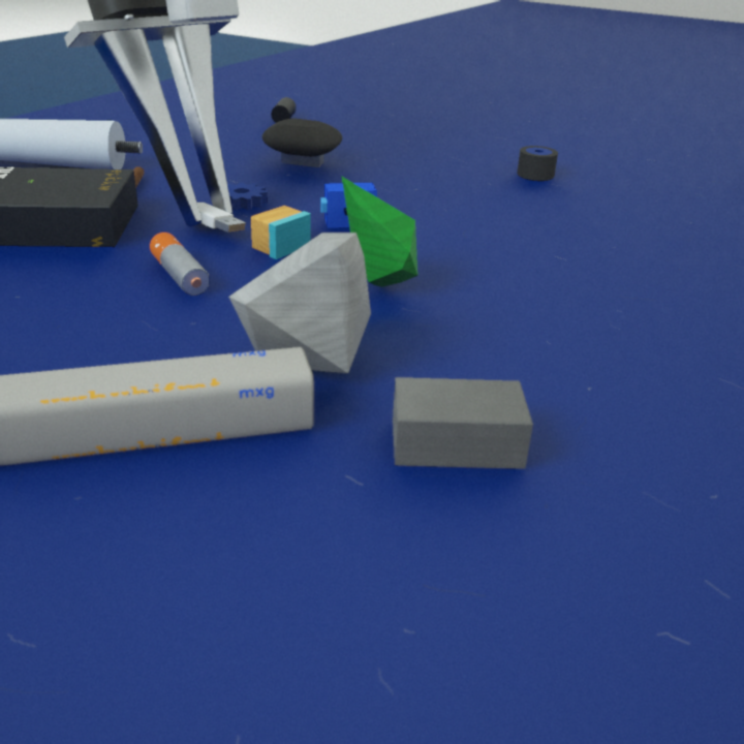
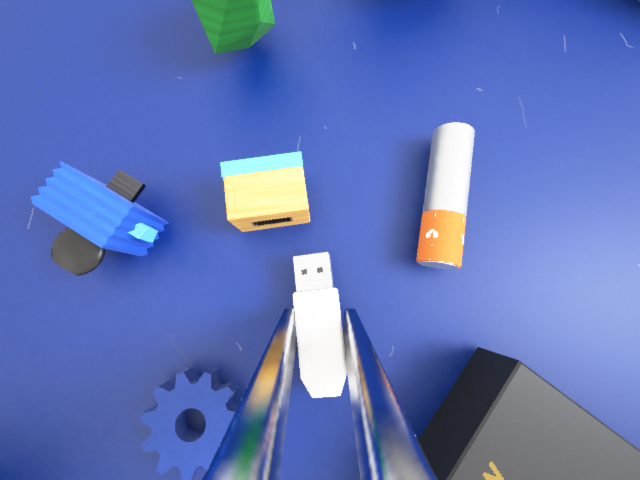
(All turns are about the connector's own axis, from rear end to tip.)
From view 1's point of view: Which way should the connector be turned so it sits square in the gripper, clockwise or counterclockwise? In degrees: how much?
9° counterclockwise

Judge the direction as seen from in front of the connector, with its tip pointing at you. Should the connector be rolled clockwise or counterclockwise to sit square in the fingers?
Counterclockwise

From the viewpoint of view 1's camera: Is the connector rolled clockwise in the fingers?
Yes
